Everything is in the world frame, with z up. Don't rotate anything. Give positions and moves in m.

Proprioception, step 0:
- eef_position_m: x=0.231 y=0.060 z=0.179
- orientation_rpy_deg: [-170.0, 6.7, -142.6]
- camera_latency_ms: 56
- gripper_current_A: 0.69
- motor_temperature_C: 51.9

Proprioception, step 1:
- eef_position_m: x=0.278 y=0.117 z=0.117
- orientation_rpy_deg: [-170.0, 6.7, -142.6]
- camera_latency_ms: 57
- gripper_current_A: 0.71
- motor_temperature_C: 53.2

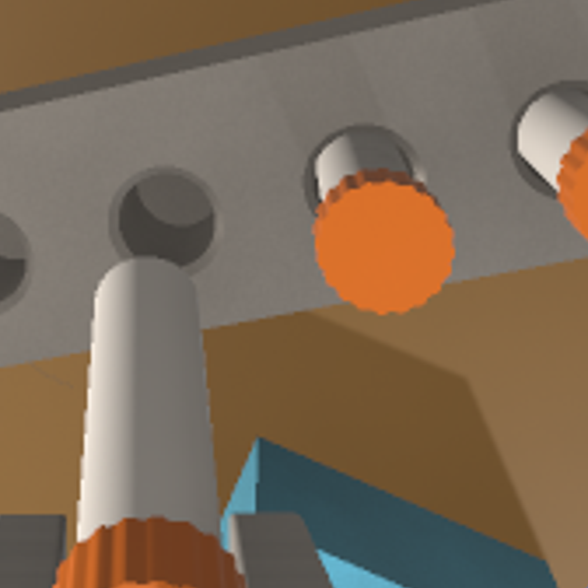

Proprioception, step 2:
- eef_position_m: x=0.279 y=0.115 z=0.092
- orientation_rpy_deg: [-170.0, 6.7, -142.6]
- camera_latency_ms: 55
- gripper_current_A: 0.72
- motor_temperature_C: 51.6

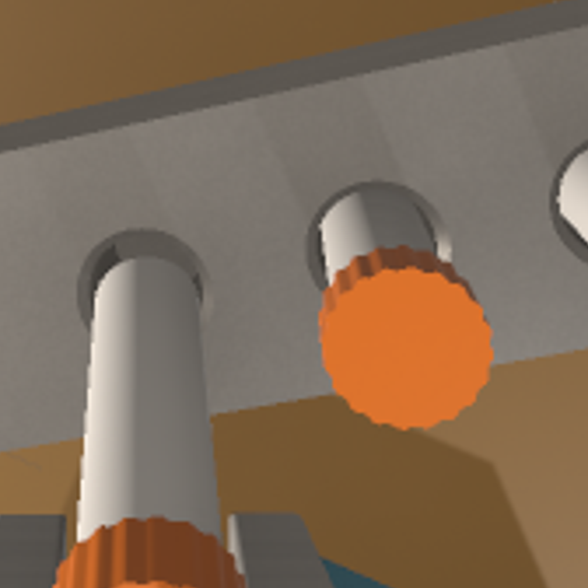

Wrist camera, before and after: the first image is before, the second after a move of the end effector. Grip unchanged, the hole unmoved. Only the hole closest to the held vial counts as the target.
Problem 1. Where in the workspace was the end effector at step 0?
x=0.231 y=0.060 z=0.179
